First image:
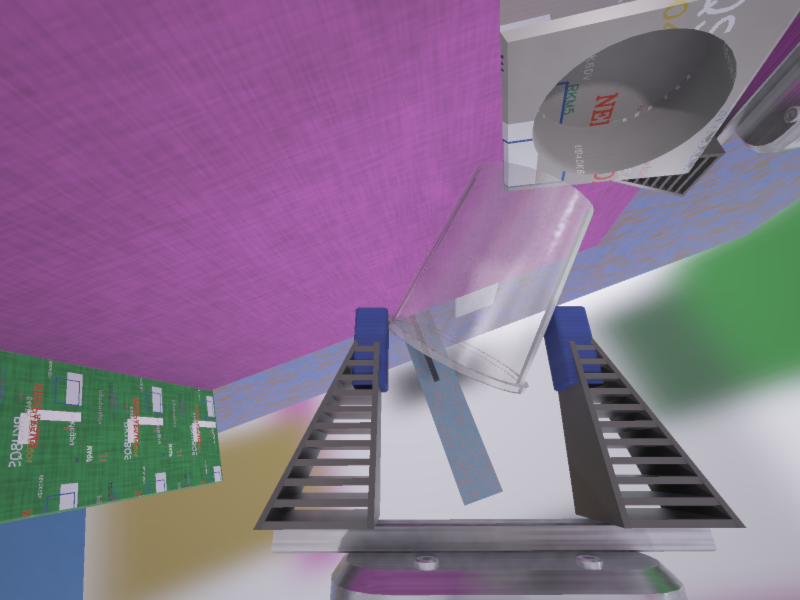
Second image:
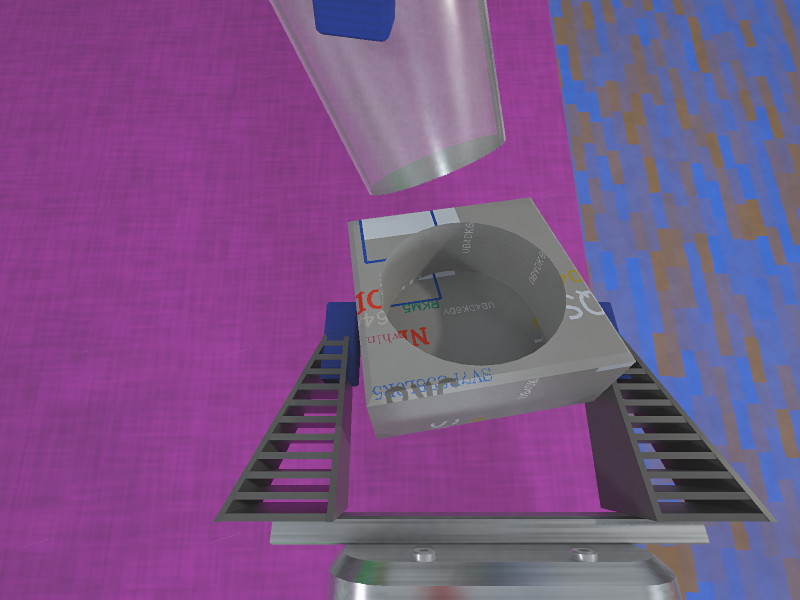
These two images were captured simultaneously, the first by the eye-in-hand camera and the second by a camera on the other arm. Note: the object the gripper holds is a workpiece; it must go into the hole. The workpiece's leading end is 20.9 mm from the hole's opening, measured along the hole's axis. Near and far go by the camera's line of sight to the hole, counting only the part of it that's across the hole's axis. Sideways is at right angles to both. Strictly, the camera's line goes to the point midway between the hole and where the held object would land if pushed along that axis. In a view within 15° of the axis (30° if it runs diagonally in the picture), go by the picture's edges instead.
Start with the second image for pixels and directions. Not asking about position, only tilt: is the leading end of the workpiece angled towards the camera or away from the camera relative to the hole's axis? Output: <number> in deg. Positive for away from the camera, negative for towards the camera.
-21

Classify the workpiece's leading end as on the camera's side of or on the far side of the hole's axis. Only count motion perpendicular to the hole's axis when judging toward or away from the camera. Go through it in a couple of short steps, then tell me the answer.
The second image: leading end at [433, 165], hole at [469, 282]
The first image: leading end at [530, 193], hole at [621, 117]
Let g be the gap along the axis, d the offset away from the second image's camera, and s the offset to the right in the second image
s ≈ -13.5 mm
In the second image it looks 30.7 mm out along the axis: 0.66 g + 0.75 d + 0.08 s = 30.7
In the first image it looks 12.6 mm out along the axis: 0.73 g - 0.41 d - 0.54 s = 12.6
Solving: g = 20.8 mm, d = 24.1 mm
Final answer: Far side

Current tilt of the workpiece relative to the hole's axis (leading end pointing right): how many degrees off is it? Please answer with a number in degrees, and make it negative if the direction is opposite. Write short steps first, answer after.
Leading end at [433, 165]
30 mm back along its center line: [394, 44]
If it were straight, that would be at [439, 37]
The difference has a component of 50.7 px left
At about 4.32 px/mm, that's 50.7 / 4.32 = 11.7 mm
Its back end leans asin(11.7 / 30) = 23° that way, so its leading end points right
Final answer: 23
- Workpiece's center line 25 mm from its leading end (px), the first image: [496, 263]
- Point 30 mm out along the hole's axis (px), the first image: [634, 199]
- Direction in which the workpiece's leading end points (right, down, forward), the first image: [0.42, -0.90, -0.09]
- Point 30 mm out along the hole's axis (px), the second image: [486, 192]
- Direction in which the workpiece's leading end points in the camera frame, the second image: [0.37, 0.82, 0.43]
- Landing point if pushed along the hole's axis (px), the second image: [431, 223]
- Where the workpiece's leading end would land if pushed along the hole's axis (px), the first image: [528, 143]

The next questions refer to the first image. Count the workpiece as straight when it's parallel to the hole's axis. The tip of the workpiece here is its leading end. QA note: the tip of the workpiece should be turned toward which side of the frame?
Left

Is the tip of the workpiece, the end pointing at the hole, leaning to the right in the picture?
Yes
